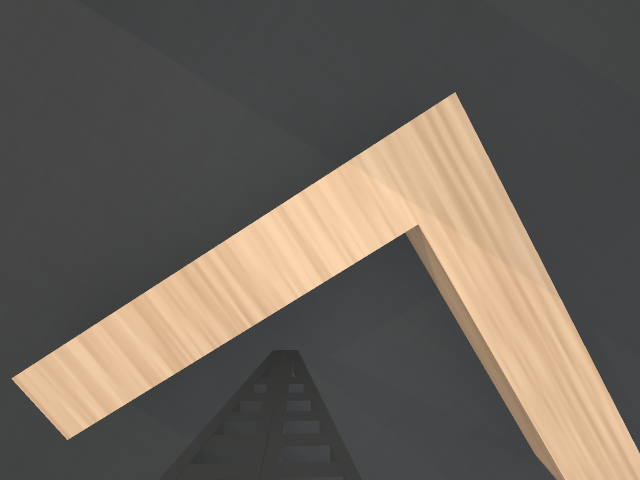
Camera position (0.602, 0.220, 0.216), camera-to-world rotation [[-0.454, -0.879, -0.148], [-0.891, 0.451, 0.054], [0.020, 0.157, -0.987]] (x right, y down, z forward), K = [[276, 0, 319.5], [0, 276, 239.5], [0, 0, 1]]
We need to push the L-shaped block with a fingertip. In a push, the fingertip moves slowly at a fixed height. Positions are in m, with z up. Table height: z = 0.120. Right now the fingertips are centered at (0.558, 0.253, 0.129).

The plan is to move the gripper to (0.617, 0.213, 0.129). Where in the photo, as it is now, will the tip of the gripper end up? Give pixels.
(313, 139)

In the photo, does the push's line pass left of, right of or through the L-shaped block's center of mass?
Left of it

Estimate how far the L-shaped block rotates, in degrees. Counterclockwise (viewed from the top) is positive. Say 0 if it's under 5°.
-31
